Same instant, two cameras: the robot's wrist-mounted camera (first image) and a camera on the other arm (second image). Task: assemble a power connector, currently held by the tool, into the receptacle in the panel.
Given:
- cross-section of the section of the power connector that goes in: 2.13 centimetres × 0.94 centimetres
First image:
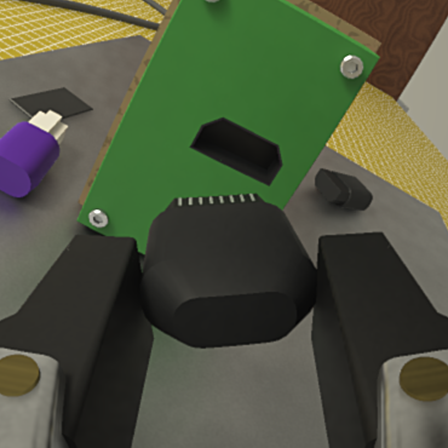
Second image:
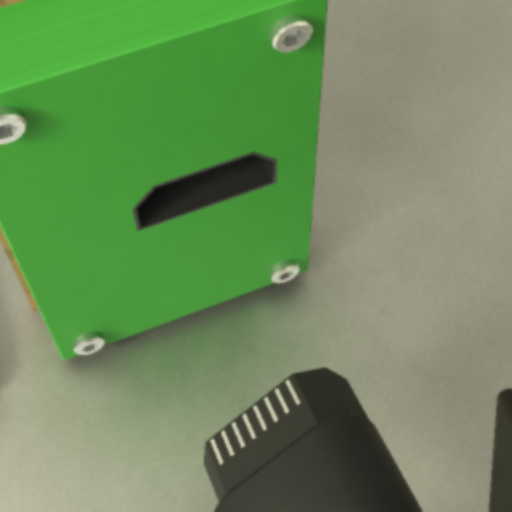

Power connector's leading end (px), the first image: (216, 219)
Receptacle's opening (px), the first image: (240, 149)
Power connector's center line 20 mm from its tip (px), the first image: (226, 271)
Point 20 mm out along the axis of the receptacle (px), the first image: (239, 187)
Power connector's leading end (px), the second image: (267, 416)
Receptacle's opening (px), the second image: (206, 188)
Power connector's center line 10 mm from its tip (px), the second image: (298, 484)
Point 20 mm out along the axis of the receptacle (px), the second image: (254, 302)
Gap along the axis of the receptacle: 34.9 mm
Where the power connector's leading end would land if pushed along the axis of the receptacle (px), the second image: (180, 200)
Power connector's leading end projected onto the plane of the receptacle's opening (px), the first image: (224, 145)

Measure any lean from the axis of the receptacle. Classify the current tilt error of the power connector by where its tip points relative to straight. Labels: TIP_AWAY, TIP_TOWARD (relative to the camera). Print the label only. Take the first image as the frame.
TIP_AWAY

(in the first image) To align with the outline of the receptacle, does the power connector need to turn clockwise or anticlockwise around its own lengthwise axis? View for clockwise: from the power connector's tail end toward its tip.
Clockwise

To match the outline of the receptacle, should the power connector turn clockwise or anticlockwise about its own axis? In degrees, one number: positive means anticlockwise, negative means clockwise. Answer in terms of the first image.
-30

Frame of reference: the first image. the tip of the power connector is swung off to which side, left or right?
left

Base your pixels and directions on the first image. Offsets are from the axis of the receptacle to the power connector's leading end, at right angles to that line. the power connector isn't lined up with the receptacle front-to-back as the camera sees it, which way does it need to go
back, away from the camera

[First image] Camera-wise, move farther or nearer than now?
Farther
